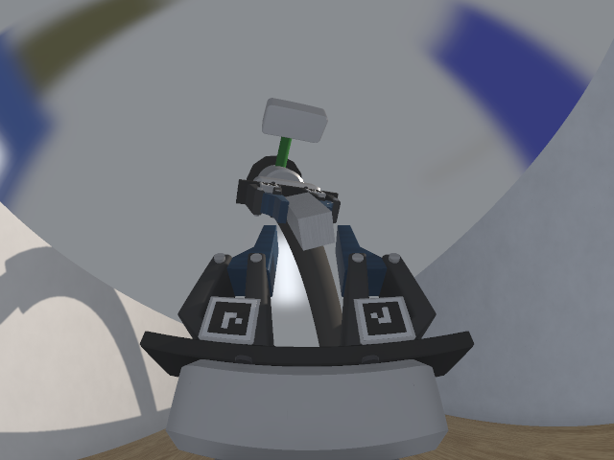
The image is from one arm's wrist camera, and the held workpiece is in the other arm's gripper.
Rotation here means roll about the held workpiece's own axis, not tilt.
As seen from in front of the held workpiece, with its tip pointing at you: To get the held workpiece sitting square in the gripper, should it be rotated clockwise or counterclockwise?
clockwise

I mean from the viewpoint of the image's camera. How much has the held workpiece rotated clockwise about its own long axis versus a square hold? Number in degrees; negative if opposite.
-20

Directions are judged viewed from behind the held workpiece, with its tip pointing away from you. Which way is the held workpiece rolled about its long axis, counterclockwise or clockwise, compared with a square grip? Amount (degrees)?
20° clockwise

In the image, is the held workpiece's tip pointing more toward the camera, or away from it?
toward
